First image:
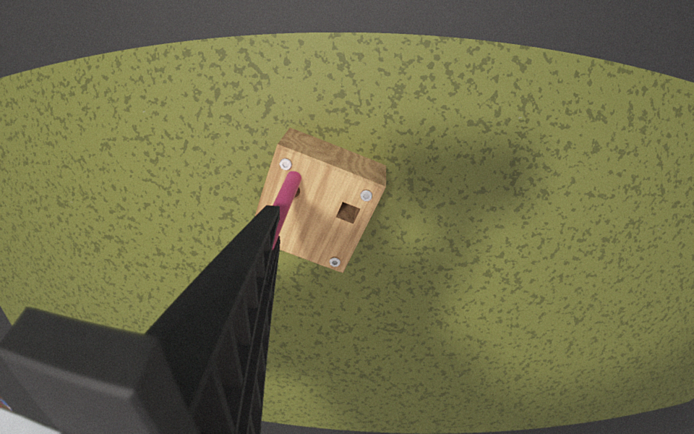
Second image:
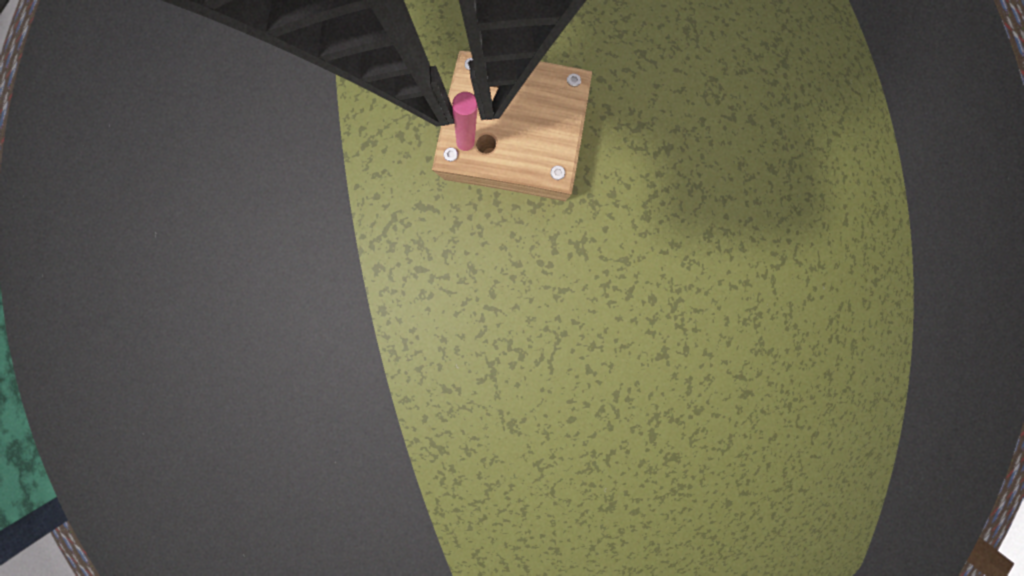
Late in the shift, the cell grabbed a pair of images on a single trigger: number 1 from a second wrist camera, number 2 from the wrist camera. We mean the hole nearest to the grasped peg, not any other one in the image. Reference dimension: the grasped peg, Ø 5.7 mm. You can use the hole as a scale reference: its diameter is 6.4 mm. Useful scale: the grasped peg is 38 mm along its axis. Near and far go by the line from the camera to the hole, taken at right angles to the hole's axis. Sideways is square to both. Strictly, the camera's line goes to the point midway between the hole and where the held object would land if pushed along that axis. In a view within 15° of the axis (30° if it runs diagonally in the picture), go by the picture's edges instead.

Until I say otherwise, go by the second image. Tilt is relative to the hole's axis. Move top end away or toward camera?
away
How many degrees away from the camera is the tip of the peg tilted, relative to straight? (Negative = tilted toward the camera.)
4°
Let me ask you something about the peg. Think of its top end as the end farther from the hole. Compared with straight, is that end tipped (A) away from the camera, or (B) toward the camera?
B
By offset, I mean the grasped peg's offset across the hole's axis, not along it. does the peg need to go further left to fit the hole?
no
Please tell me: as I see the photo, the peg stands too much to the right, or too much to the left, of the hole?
Too much to the left
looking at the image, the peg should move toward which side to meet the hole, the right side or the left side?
the right side
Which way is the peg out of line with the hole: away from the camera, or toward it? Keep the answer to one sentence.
It is out of line away from the camera.
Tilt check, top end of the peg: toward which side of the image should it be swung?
Left
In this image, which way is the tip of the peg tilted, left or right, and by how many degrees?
Left, 7 degrees
